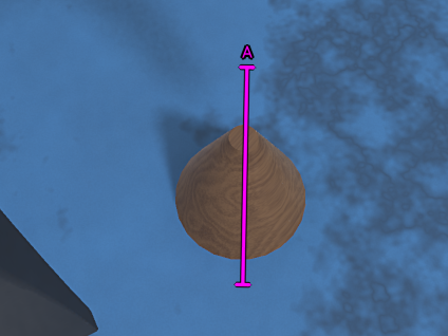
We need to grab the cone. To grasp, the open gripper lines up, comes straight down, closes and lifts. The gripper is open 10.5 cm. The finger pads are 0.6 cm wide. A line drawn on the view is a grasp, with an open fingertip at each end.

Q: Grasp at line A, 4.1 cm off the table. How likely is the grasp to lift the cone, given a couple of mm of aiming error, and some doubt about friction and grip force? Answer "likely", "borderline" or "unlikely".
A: likely
